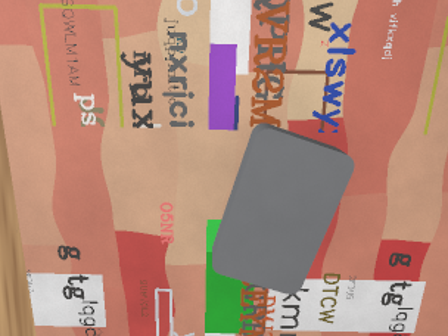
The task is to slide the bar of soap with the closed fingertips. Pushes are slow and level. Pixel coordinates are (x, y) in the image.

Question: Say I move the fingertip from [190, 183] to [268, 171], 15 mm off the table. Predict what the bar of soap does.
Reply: It slides, and turns clockwise by about 25° (seen from above).
